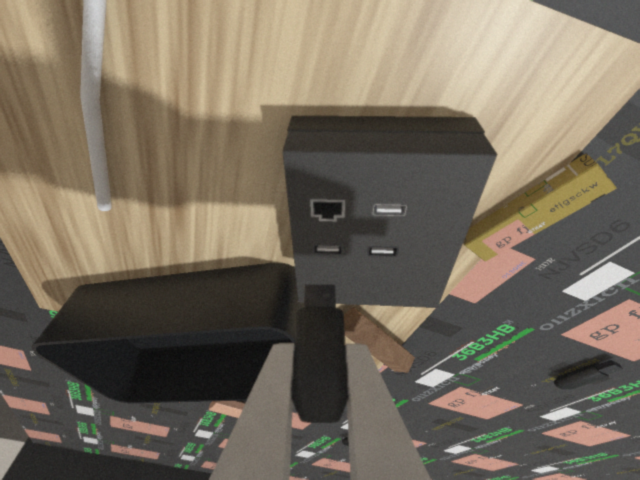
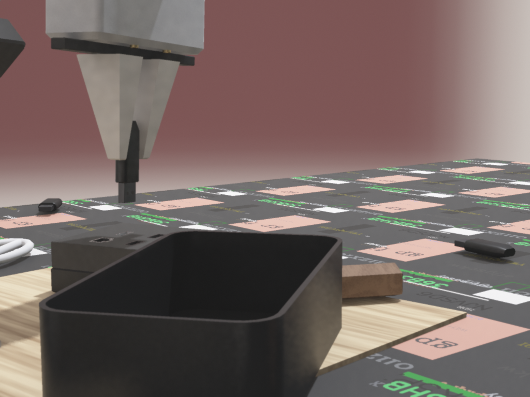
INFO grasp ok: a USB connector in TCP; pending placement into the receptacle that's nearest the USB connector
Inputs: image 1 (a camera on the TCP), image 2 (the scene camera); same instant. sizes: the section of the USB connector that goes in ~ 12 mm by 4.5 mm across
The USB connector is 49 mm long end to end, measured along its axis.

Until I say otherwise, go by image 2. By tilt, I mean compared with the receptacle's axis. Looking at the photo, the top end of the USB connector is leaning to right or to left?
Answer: right
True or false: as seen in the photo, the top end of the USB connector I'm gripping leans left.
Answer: False
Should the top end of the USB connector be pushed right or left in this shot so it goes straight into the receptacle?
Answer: Left.
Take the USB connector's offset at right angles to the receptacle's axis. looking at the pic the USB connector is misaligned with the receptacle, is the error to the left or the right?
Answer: to the left
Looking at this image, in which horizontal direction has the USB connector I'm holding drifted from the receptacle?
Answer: To the left.
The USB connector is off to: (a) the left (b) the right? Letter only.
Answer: a
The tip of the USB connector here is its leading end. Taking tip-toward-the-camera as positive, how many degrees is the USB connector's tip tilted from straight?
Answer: 3 degrees
